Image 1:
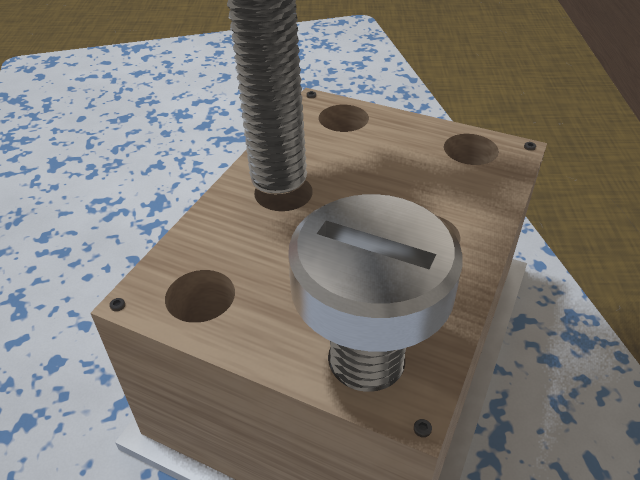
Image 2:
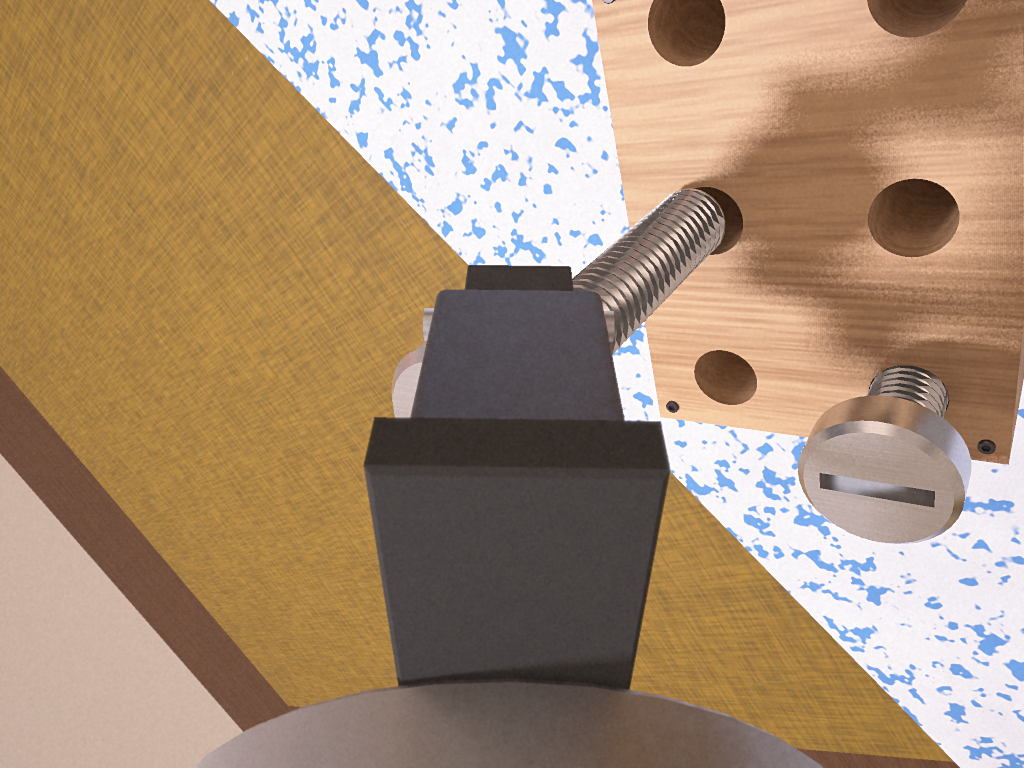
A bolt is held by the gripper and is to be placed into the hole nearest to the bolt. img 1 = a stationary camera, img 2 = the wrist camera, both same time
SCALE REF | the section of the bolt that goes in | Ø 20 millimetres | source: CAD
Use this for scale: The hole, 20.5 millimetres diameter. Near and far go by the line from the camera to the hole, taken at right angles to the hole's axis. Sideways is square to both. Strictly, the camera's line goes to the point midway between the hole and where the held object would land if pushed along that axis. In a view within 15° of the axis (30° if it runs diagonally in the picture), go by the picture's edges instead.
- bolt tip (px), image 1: (278, 178)
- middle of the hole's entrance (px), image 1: (283, 192)
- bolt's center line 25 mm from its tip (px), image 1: (272, 115)
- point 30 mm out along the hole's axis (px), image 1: (278, 118)
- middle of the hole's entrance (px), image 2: (707, 221)
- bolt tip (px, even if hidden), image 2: (693, 220)
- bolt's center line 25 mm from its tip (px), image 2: (654, 257)
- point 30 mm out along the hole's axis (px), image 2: (666, 267)
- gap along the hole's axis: 4 mm
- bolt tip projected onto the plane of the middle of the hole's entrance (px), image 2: (698, 215)
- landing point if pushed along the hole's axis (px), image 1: (279, 187)
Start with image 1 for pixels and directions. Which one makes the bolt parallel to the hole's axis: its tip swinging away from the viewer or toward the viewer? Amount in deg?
2 degrees away
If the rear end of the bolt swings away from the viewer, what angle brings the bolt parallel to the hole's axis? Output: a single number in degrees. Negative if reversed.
-2
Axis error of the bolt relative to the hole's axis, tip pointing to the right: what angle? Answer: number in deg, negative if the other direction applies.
1
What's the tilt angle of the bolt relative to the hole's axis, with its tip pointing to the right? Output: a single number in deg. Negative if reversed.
1
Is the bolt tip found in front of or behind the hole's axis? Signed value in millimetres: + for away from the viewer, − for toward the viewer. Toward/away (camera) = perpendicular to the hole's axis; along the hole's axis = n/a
3
